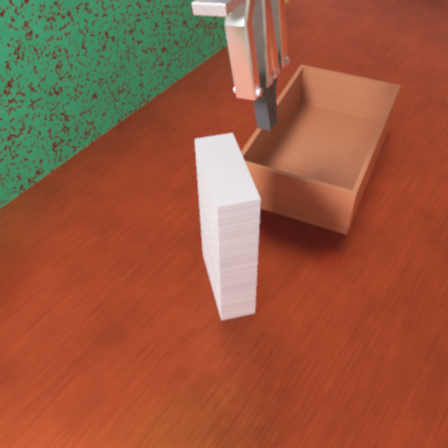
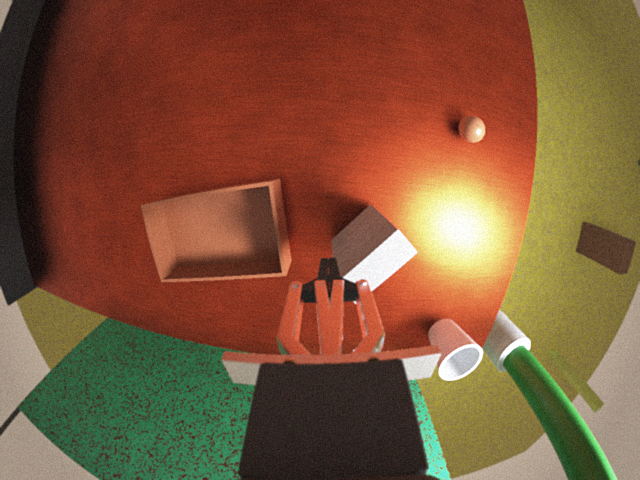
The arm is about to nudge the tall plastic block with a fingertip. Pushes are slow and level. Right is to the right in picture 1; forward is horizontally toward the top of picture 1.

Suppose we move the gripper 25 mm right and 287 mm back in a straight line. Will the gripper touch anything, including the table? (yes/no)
no
